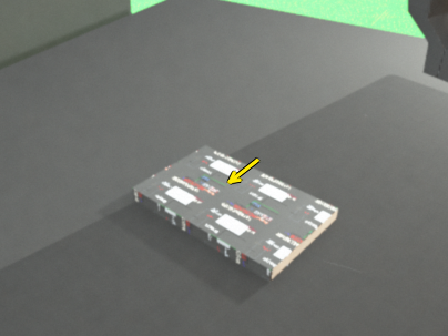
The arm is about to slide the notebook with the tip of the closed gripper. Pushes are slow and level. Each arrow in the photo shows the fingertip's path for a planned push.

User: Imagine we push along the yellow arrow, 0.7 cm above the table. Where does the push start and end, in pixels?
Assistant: From (257, 160) to (230, 181)

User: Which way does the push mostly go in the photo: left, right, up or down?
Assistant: left

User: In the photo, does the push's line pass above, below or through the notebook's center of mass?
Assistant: Above it

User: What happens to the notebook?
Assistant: It slides, and turns counterclockwise by about 10° (seen from above).
